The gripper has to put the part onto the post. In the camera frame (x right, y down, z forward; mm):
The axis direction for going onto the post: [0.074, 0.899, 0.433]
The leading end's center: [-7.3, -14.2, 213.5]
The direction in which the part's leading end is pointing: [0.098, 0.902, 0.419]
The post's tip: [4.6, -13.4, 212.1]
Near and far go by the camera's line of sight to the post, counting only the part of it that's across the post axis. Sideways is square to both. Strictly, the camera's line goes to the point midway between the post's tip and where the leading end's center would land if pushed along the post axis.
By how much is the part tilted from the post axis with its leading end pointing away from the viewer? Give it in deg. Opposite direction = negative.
-1
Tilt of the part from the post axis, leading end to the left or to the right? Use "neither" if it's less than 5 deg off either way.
neither
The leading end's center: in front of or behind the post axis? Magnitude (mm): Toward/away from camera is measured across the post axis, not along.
behind, 2.1 mm
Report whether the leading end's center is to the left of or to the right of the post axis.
left
